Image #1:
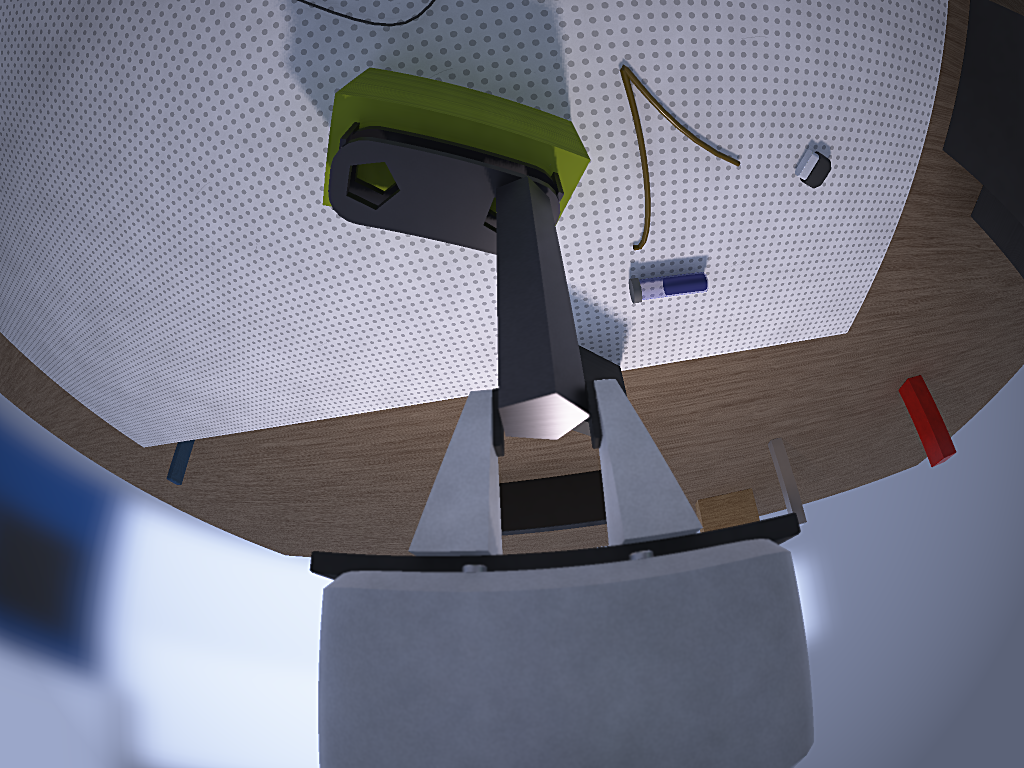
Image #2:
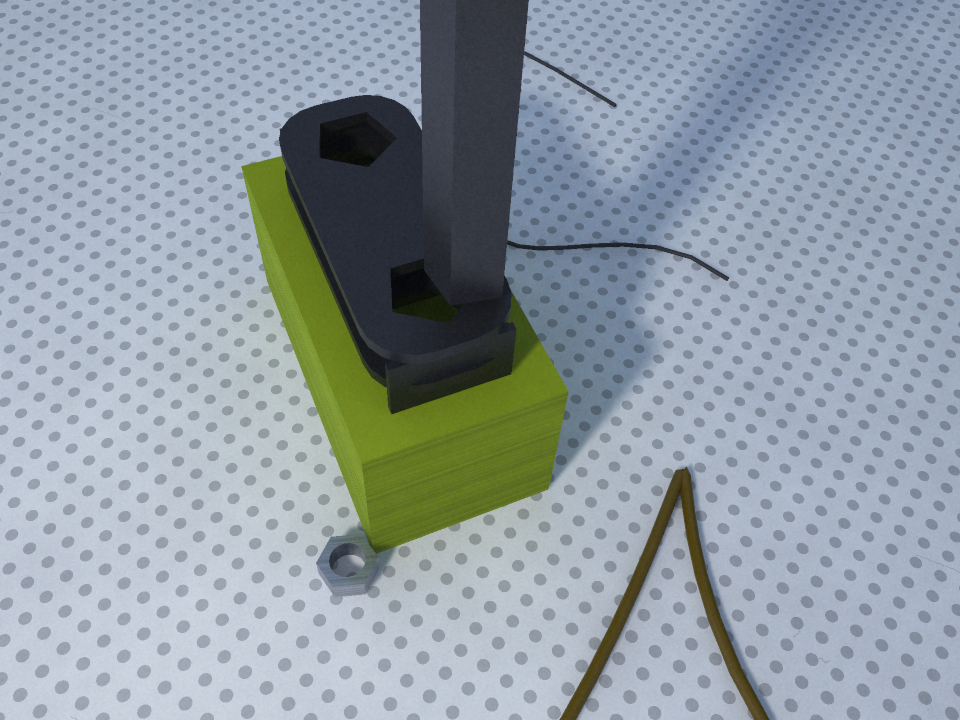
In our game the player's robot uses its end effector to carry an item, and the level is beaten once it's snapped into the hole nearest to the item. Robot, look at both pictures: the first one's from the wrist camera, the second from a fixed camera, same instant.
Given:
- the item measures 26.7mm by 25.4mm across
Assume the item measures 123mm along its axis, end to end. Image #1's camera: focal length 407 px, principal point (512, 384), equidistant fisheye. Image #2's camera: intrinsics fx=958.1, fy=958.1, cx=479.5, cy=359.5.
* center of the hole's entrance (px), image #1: (511, 217)
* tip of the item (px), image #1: (521, 200)
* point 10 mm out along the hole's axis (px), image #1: (511, 228)
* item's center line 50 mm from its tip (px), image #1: (527, 260)
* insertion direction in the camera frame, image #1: [-0.03, -0.82, 0.57]
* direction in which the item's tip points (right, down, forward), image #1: [-0.03, -0.82, 0.57]
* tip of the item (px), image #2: (468, 274)
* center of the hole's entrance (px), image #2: (430, 288)
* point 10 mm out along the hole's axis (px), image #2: (430, 267)
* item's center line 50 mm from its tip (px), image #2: (473, 155)
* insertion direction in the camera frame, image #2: [-0.04, 0.58, 0.82]
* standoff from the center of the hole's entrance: 2 mm
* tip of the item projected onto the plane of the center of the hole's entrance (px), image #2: (468, 278)
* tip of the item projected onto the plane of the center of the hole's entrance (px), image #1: (520, 198)
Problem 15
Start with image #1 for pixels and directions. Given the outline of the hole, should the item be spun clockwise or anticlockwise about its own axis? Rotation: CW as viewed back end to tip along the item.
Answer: clockwise
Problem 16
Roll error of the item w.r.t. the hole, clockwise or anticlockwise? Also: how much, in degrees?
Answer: anticlockwise, 25.9 degrees
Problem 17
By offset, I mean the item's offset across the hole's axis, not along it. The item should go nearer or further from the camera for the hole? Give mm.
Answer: Further, 11 mm.
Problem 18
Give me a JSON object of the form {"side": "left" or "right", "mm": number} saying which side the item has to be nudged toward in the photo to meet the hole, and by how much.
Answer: {"side": "left", "mm": 6}
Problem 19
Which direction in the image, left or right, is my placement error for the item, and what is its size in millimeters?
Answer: Right, 6 mm
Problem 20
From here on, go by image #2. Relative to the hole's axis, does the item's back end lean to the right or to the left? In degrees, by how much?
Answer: 0.0 degrees
